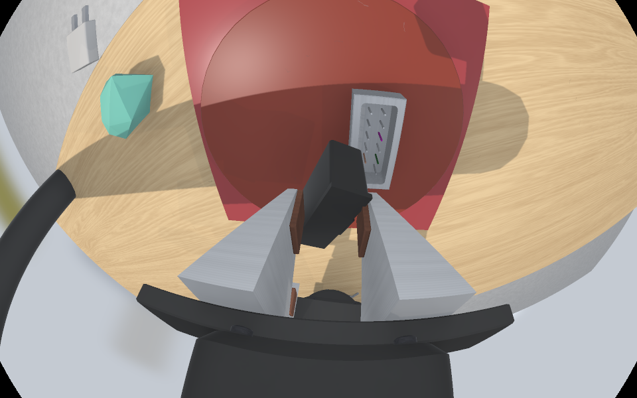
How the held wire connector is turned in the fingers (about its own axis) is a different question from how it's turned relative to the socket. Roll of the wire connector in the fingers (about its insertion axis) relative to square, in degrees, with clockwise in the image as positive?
22.9°
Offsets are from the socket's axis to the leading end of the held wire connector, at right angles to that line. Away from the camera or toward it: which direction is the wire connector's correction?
Toward the camera.
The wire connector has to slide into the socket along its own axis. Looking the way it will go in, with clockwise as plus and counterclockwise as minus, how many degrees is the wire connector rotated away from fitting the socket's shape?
+22.6°
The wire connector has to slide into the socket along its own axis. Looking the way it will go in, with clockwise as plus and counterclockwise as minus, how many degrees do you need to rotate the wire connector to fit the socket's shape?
-22.6°
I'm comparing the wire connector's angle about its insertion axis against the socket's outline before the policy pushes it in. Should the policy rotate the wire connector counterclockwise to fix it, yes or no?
Yes.
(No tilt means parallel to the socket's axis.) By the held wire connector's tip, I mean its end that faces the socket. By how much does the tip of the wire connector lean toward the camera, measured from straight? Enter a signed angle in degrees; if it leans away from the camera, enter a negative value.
10.9°
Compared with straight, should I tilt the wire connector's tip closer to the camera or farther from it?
Farther from the camera.
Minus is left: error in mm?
-22.2 mm
